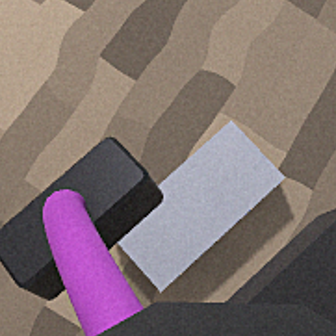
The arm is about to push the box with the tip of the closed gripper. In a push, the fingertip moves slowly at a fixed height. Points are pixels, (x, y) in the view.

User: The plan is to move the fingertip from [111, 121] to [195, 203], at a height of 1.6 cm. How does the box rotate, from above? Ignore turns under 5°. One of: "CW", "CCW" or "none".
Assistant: none
